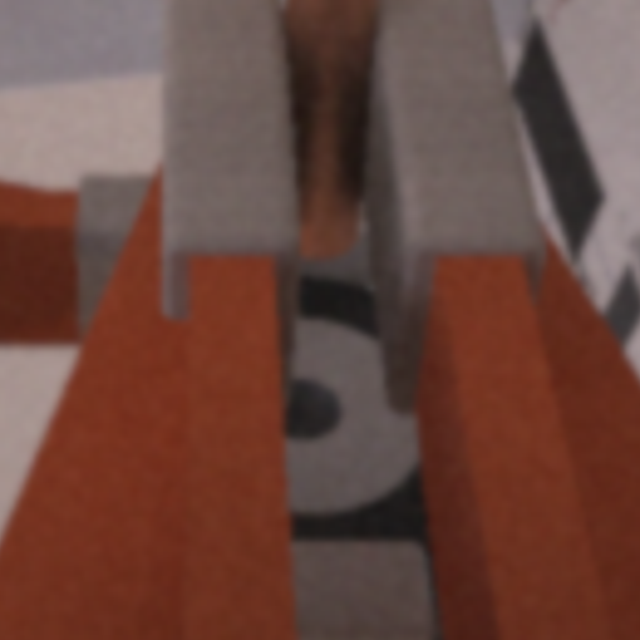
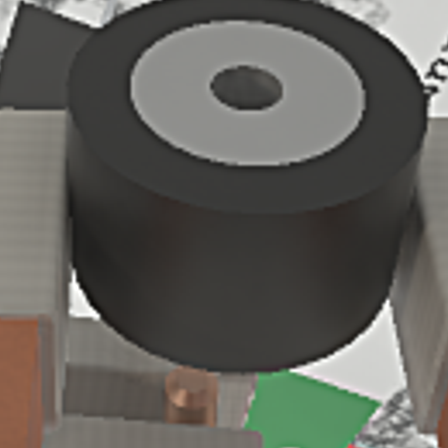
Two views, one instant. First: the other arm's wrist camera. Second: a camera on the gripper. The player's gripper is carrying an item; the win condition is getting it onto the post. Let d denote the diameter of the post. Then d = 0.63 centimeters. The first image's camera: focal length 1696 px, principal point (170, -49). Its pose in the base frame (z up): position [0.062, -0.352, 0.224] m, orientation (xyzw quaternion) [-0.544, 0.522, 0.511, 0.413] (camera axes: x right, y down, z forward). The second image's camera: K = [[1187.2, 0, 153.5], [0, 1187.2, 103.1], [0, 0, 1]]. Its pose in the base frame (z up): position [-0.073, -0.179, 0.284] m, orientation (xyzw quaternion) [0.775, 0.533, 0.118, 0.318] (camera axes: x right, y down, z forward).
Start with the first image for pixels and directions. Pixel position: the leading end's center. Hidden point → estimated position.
(301, 408)
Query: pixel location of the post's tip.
(316, 242)
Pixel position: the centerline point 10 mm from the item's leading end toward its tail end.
(296, 489)
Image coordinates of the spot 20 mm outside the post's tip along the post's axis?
(305, 426)
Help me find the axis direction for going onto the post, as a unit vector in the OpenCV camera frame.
[0.00, -0.84, -0.54]
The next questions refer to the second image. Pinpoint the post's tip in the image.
(192, 379)
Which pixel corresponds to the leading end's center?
(231, 250)
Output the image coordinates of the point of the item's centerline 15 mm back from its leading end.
(241, 140)
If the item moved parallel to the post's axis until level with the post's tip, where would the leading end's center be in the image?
(218, 379)
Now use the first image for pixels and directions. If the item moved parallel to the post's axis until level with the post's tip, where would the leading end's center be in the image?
(313, 216)
